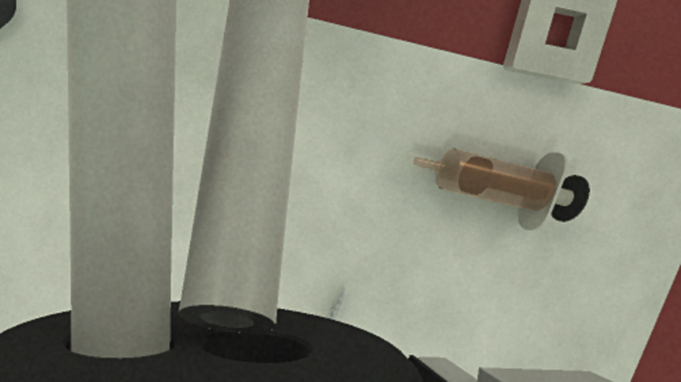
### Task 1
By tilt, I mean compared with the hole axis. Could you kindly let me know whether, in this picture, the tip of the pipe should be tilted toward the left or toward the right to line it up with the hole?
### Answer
The tip should be tilted toward the right.

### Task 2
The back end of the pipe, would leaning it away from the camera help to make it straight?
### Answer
No

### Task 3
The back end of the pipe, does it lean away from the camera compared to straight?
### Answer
Yes

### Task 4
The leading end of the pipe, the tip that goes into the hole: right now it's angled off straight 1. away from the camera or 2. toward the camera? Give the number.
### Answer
2

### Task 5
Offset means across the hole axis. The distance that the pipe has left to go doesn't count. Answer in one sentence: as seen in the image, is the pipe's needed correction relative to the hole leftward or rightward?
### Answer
Its needed correction is rightward.
